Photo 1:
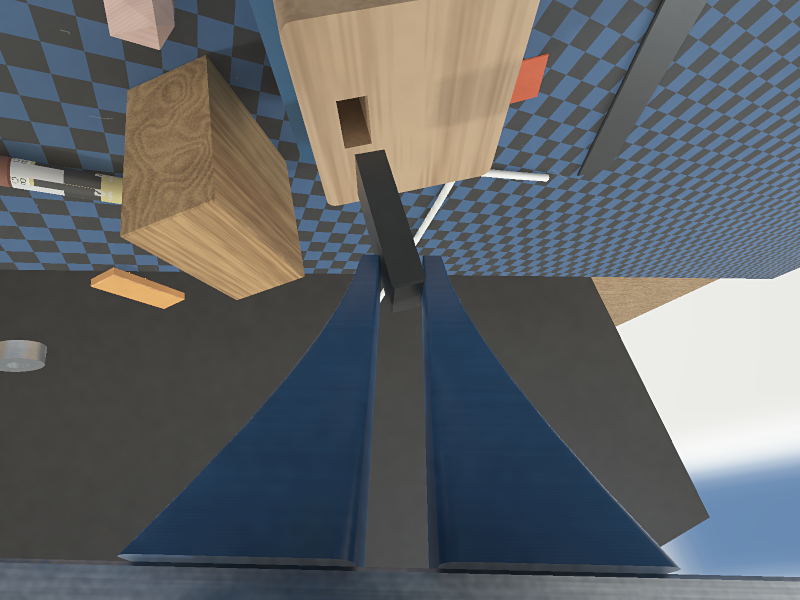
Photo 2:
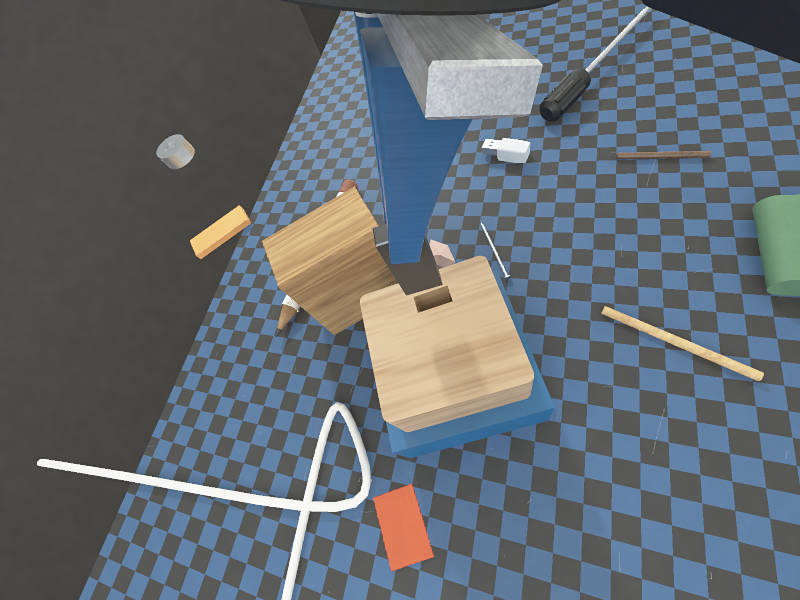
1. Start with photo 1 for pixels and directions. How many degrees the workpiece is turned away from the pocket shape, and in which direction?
3° clockwise
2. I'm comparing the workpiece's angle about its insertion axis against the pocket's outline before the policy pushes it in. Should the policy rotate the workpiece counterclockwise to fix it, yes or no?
Yes.
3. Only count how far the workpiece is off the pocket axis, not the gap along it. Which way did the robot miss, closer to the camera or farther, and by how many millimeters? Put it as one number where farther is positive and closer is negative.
+1 mm
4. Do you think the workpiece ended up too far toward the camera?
No
